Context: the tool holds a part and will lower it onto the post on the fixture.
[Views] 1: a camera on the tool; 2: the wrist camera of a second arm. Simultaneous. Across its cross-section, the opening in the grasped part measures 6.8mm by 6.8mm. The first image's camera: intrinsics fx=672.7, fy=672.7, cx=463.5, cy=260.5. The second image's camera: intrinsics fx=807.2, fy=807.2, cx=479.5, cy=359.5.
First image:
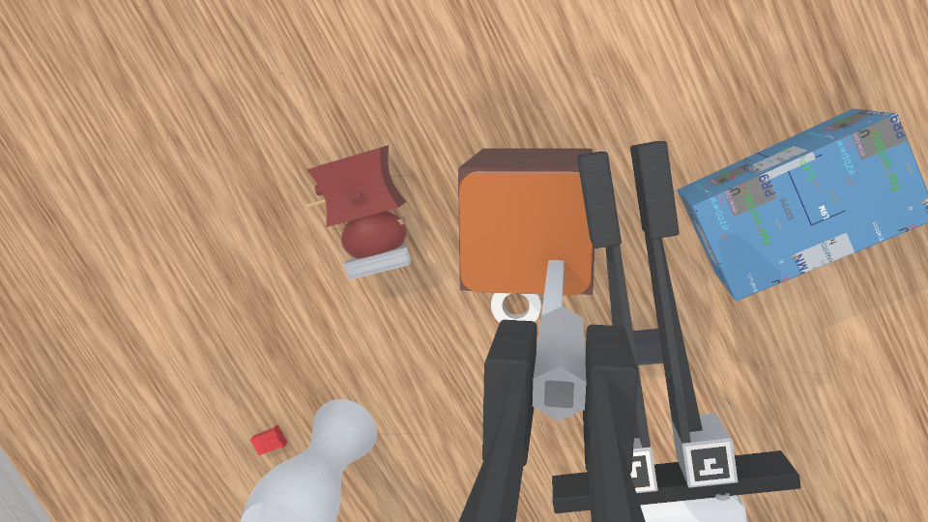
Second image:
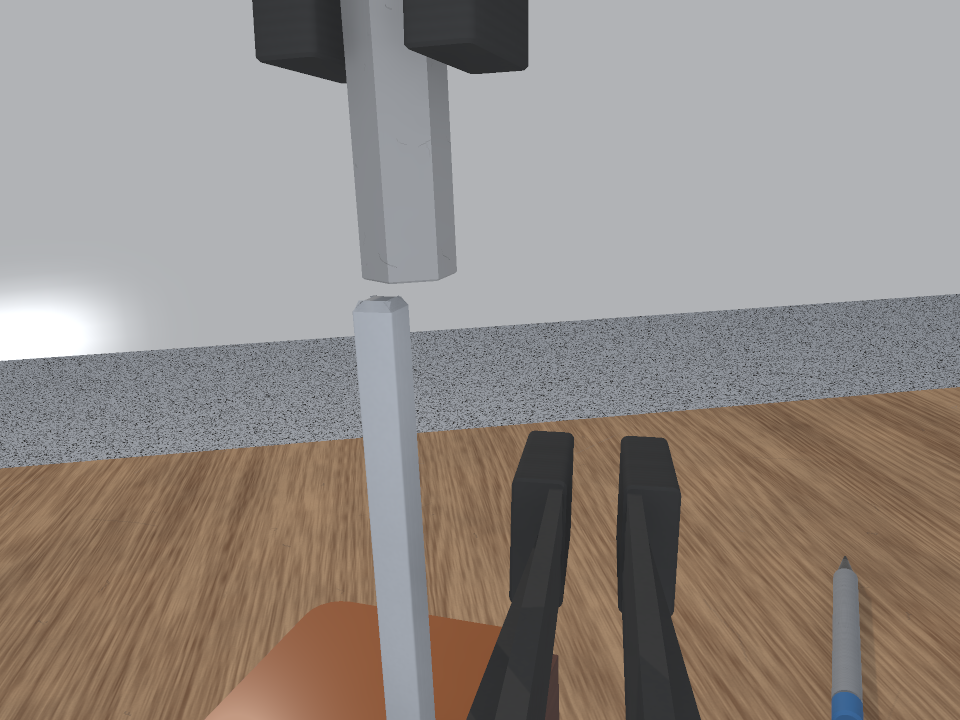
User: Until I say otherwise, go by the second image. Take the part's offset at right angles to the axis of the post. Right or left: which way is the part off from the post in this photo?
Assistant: It's off to the right.
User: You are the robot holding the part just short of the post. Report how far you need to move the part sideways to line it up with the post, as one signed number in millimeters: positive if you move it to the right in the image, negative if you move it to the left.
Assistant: -4.6 mm
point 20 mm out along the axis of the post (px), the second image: (369,157)
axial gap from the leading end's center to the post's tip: 2.7 mm
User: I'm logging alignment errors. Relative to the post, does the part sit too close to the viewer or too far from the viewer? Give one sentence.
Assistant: It sits too far from the viewer.
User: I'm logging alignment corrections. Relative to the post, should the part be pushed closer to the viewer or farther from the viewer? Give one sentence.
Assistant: It should be pushed closer to the viewer.
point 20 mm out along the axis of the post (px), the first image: (548,363)
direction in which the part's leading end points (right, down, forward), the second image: [0.04, 0.96, 0.26]
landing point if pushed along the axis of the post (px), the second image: (411,294)
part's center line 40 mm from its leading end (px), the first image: (559,387)
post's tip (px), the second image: (380,298)
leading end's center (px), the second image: (410,276)
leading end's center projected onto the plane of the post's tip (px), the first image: (561,324)
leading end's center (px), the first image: (561,327)
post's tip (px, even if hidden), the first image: (550,336)
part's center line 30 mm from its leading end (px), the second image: (396,61)
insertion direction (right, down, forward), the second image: [0.04, 0.96, 0.26]
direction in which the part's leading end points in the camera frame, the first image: [0.15, -0.26, 0.95]
